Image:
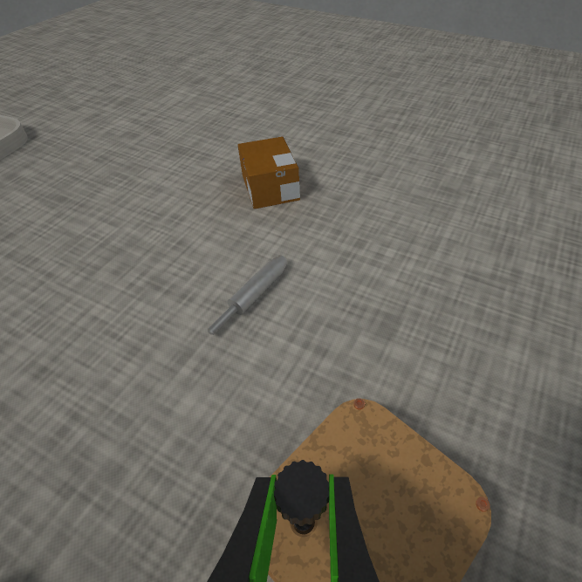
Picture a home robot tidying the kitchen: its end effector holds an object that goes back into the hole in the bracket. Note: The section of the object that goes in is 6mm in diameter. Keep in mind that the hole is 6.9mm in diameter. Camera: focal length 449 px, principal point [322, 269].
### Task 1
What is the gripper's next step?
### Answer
Move the object 1 mm toward the top of the picture. Then push it straight in.
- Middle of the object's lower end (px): [303, 520]
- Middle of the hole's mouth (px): [303, 521]
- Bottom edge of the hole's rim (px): [303, 533]
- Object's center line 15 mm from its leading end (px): [302, 505]
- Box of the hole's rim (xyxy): [292, 509, 314, 533]
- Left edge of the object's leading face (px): [293, 520]
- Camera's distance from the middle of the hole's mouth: 16.1 cm
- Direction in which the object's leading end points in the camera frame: [-0.02, 0.68, 0.73]
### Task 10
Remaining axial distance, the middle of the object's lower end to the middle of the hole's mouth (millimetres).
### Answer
Hard to tell when looking along the axis: probably 1 to 18 mm. A look from the side would help.
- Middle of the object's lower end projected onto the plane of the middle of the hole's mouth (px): [303, 525]
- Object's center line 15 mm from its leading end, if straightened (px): [301, 504]
